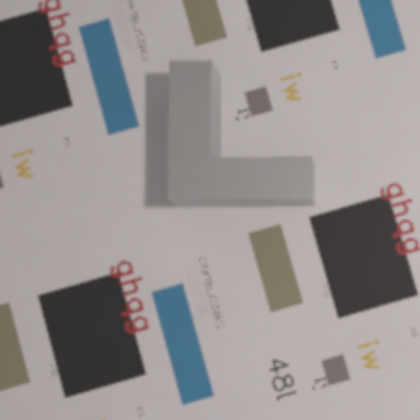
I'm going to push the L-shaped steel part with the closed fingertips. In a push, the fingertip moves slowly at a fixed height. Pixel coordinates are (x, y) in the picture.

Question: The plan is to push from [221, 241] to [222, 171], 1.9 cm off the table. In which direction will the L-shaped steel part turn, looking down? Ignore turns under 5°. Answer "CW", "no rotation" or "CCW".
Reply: no rotation
